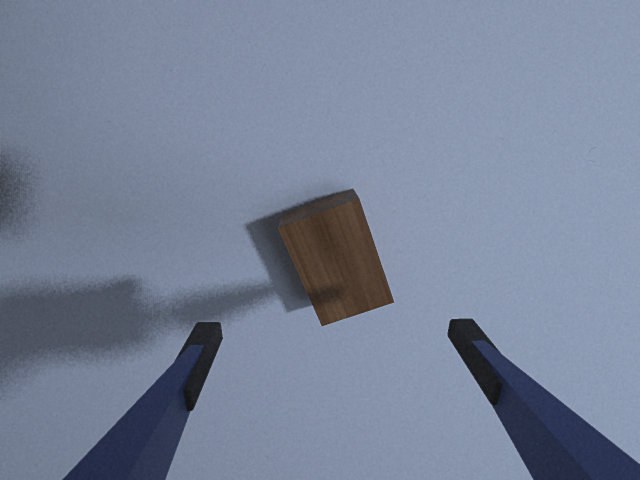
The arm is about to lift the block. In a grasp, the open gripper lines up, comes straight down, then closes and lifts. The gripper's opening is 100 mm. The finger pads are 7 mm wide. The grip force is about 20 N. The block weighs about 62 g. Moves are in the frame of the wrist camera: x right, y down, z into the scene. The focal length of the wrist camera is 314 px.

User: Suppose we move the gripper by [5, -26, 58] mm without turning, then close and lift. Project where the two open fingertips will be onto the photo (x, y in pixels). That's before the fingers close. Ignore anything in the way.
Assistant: [258, 262] and [417, 261]

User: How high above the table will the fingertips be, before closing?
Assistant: 22 mm

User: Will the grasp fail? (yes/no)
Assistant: no
